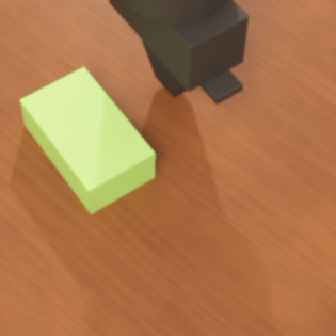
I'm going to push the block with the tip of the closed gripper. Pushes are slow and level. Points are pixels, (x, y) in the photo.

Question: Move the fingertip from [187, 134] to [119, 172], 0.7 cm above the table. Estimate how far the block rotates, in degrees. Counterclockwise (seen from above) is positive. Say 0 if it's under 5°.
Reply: -24
